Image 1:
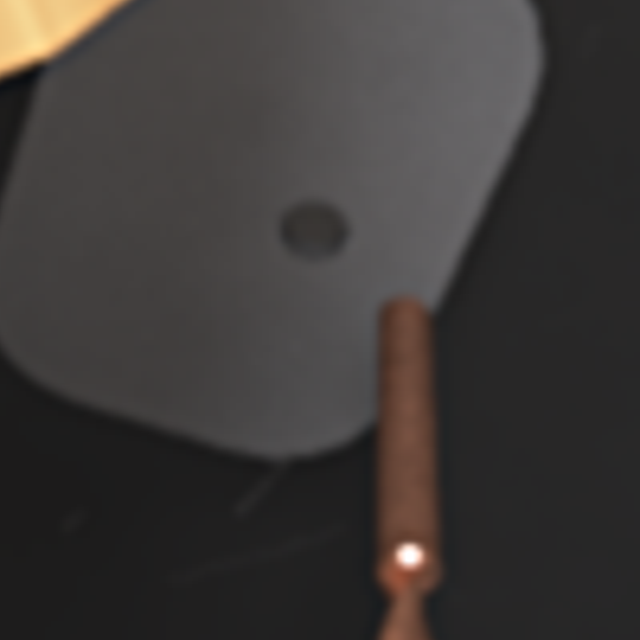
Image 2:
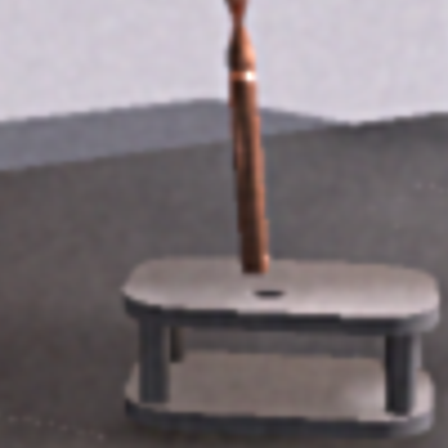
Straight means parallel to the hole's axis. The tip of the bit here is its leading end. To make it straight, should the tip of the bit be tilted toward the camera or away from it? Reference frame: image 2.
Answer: The tip should be tilted 2.2° toward the camera.
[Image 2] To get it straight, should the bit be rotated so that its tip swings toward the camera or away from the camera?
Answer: Toward the camera
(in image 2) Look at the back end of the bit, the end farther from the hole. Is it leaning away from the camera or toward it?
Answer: Toward it
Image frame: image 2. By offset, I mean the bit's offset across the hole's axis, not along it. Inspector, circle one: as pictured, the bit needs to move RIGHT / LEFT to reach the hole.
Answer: Right
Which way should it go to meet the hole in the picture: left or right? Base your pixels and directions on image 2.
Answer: Right
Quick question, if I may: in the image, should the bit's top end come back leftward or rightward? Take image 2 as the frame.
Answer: It should come back 4.9° rightward.
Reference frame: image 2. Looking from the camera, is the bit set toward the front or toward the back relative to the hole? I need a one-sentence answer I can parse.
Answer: It is set toward the front.
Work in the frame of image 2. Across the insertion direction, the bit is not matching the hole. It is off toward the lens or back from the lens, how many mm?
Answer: Toward the lens, 8.3 mm.
